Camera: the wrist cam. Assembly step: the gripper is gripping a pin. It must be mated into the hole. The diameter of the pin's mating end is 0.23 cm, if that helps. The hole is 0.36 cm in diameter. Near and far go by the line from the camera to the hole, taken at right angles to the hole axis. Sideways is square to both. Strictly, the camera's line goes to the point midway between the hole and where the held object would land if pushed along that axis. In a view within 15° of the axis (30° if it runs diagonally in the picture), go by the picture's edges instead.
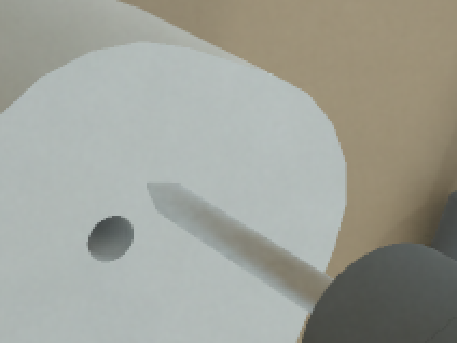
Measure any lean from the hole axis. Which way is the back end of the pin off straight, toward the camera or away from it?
Toward the camera, by 2°.
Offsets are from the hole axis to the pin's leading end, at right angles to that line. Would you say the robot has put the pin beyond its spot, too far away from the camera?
No
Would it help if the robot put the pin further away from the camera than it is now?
Yes
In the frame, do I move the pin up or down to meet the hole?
down
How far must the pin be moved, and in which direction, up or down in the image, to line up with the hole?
4.4 mm down
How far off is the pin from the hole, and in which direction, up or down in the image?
4.4 mm up
